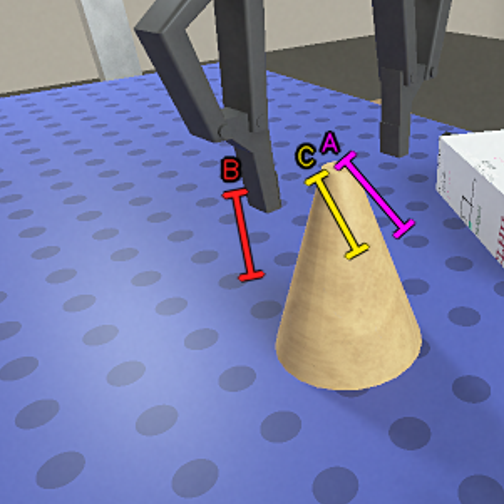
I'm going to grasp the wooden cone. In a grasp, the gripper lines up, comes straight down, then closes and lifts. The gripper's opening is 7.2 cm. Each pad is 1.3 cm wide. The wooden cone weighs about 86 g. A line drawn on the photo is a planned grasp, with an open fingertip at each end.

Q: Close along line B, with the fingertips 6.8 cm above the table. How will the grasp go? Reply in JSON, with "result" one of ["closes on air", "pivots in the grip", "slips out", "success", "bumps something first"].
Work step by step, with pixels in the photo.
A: Open fingertips: (235, 193) and (251, 275)
Way in: clear.
Between the pads: nothing. They close 2.1 cm to the side of it.
Answer: {"result": "closes on air"}
